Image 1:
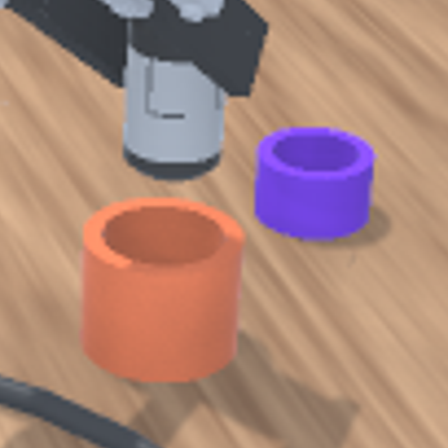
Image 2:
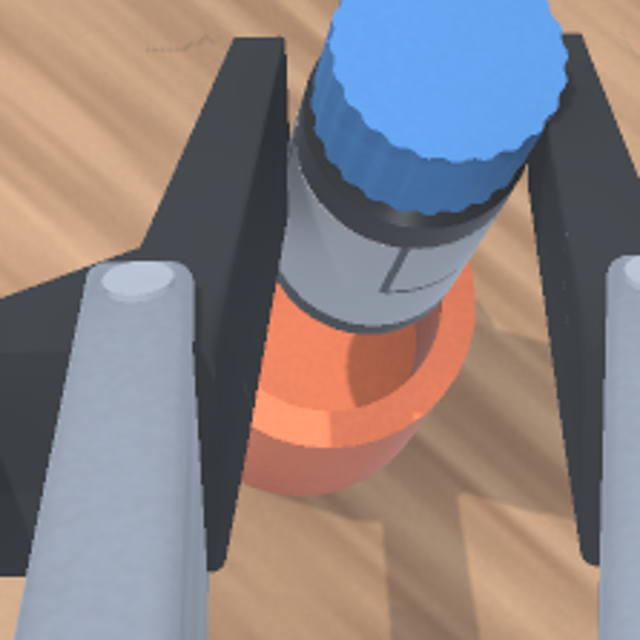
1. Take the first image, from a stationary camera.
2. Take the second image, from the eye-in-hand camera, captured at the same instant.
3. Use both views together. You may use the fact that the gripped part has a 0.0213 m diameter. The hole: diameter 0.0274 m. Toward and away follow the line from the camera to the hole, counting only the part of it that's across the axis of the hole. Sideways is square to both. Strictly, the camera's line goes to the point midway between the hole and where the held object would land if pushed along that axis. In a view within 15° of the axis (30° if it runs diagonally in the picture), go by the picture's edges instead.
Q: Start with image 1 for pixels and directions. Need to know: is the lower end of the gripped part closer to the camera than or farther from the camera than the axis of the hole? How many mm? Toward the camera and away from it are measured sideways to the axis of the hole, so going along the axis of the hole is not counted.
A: Closer, 1 mm
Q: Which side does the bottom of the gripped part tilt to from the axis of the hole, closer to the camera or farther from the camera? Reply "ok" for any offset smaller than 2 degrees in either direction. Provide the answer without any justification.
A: ok
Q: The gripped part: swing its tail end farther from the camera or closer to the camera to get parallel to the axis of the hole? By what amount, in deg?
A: 0 degrees
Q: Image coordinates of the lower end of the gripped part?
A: (171, 163)
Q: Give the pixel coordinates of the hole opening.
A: (163, 235)
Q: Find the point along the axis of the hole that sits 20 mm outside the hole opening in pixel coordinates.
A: (167, 154)
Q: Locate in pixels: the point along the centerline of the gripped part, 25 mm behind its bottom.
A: (177, 59)
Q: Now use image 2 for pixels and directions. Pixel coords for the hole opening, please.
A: (328, 295)
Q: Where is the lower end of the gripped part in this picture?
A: (362, 243)
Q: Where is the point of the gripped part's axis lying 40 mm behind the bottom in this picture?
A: (431, 90)
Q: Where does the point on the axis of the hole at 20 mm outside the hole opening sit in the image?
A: (352, 238)
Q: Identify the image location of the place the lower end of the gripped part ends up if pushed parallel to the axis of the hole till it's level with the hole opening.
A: (339, 295)
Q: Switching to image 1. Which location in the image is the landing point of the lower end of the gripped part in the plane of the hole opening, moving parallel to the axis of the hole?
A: (168, 236)
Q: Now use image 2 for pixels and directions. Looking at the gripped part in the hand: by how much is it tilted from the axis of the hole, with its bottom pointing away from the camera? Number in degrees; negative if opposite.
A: 0
